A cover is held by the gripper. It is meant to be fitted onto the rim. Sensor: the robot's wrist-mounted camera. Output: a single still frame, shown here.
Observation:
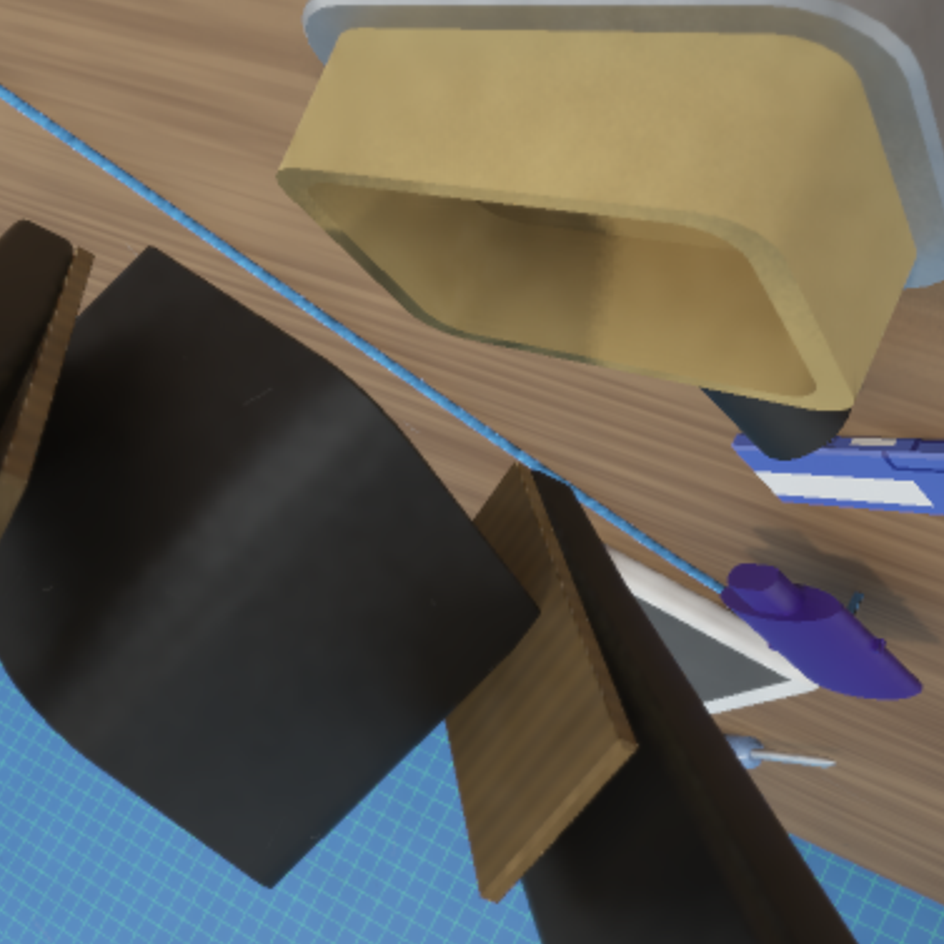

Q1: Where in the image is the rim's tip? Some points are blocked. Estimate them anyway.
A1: x=554, y=289
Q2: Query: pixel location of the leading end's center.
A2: x=335, y=423
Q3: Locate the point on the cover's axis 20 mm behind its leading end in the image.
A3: x=175, y=581
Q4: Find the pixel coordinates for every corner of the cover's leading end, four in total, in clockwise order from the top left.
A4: x=131, y=230, x=368, y=385, x=567, y=642, x=315, y=446
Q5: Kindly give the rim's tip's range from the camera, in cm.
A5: 10.2 cm
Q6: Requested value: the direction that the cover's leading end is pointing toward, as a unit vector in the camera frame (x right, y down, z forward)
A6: [0.71, -0.70, -0.01]
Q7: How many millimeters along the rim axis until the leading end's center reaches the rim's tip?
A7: 13 mm
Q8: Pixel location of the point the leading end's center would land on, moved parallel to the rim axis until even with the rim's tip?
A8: x=394, y=291
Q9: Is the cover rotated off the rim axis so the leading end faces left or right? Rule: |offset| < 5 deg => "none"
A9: right
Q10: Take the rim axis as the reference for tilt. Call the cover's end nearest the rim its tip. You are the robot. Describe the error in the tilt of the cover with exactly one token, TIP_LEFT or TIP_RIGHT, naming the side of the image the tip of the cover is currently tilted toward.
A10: TIP_RIGHT
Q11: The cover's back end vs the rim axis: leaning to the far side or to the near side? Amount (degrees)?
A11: far side, 2 deg
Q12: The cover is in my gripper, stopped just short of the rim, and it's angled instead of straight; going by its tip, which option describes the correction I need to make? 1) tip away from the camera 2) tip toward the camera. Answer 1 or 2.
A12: 1
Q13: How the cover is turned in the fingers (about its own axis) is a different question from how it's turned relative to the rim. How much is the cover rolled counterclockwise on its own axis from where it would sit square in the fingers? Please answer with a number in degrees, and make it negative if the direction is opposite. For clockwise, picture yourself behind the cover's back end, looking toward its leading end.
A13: -22
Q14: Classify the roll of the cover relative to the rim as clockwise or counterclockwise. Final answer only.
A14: counterclockwise
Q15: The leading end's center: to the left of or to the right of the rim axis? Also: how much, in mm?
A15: left, 12 mm
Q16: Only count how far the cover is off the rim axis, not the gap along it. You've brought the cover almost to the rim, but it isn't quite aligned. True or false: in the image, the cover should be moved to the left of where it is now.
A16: False
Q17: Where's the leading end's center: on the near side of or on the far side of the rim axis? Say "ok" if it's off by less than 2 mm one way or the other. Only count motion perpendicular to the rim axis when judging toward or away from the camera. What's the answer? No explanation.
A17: far side
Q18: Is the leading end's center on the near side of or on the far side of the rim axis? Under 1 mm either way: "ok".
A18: far side
